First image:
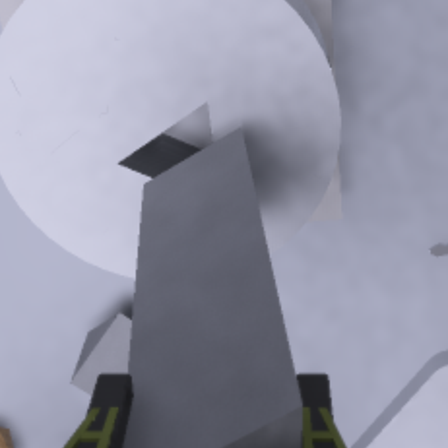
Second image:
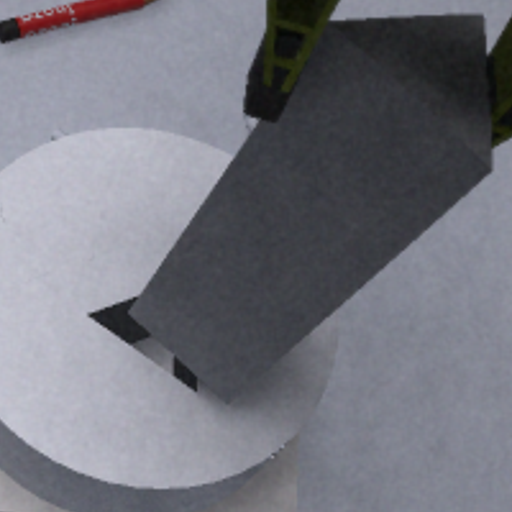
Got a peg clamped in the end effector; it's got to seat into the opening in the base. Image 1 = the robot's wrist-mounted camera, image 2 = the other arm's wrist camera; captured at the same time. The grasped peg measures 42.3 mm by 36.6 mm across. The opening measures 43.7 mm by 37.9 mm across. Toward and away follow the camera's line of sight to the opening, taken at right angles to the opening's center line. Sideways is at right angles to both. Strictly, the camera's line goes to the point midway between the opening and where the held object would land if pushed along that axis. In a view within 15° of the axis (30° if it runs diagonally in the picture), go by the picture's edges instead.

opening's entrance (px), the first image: [181, 158]
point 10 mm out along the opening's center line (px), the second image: [168, 312]

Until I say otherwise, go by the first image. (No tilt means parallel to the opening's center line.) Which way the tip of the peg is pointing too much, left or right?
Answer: It points too much to the left.

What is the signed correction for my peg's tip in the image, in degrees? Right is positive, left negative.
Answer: 6.2°

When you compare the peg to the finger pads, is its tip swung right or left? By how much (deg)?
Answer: left, 6.3°
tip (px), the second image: [200, 333]
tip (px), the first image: [209, 181]
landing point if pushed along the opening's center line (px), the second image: [193, 346]
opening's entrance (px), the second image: [162, 325]

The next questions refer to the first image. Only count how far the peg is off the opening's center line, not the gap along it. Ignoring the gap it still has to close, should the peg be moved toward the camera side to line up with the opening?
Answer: Yes

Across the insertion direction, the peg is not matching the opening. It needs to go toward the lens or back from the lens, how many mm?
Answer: Toward the lens, 2.2 mm.
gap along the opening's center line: 10.2 mm
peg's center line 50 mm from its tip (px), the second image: [260, 266]
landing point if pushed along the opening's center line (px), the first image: [211, 169]
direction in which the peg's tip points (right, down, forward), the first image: [-0.11, -0.45, 0.88]
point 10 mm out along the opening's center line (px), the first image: [179, 169]
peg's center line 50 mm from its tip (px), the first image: [216, 248]

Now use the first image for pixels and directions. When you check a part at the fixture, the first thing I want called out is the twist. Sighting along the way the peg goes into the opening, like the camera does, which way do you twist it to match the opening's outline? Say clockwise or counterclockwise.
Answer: counterclockwise

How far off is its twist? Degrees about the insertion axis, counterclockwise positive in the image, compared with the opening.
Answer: -5.1

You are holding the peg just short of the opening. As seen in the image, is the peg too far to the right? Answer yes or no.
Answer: Yes
